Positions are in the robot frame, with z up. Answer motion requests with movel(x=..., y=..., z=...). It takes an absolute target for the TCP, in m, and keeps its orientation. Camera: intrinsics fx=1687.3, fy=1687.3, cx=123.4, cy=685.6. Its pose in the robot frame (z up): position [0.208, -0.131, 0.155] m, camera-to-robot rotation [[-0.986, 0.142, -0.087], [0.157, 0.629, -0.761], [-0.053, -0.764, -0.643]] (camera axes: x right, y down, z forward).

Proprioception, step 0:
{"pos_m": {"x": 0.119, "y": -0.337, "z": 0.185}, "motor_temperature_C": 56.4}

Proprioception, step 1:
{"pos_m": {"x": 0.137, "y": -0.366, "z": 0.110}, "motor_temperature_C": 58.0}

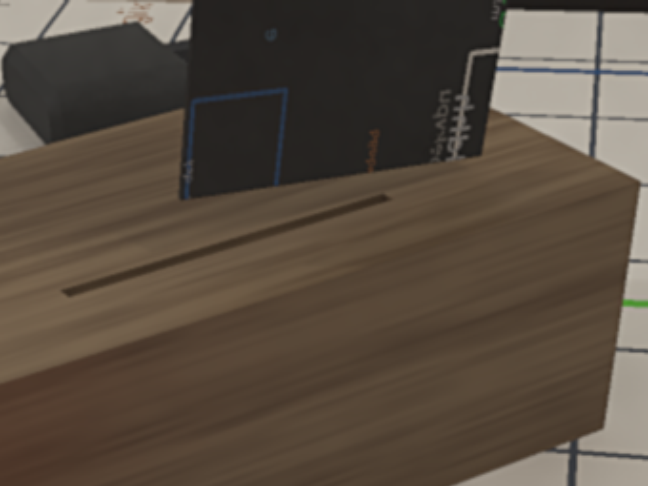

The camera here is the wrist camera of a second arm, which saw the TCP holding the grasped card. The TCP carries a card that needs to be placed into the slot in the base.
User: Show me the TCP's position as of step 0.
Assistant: {"x": 0.119, "y": -0.337, "z": 0.185}
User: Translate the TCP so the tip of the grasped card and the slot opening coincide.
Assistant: movel(x=0.154, y=-0.360, z=0.104)
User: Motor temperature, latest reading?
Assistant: 58.0 C
